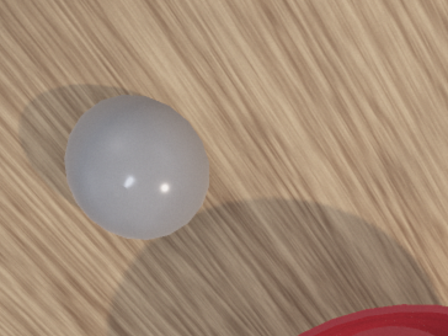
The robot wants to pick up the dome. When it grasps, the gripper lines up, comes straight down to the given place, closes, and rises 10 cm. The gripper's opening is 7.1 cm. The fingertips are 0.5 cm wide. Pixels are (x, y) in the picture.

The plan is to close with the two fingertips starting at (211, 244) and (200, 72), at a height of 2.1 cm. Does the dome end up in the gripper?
No.
